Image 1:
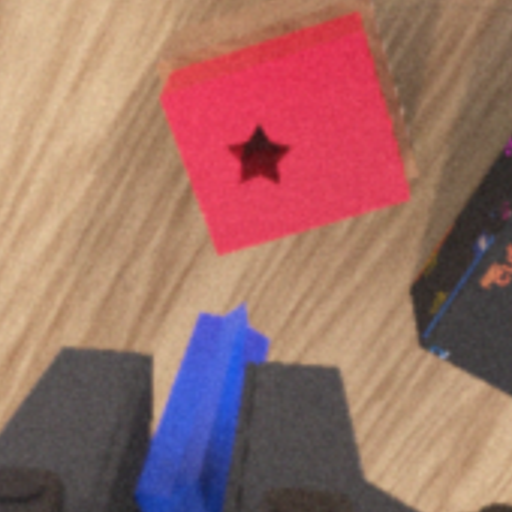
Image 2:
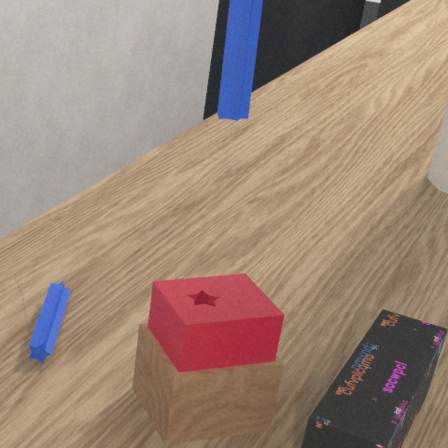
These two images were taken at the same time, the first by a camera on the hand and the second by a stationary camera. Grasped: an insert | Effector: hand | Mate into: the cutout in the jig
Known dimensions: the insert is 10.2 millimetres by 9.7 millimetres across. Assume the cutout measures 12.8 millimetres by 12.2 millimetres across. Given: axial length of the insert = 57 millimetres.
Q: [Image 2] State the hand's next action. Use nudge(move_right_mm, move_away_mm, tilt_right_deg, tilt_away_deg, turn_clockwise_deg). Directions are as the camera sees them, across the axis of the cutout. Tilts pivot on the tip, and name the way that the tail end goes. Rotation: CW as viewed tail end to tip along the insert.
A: nudge(0.0, 4.8, 2, -6, -21)
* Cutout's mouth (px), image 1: (259,157)
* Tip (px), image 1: (230,336)
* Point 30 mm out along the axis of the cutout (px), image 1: (250,210)
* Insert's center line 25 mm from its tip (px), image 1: (212,402)
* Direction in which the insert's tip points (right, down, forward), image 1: [0.05, -0.33, 0.94]
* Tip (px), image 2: (231,117)
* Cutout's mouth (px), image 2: (203,298)
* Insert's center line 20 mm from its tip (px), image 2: (238,52)
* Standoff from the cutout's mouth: 68.9 mm
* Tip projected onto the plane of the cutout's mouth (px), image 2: (202,305)
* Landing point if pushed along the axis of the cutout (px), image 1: (255,181)

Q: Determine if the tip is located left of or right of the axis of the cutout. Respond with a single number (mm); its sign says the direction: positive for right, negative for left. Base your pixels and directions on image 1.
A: 0.0
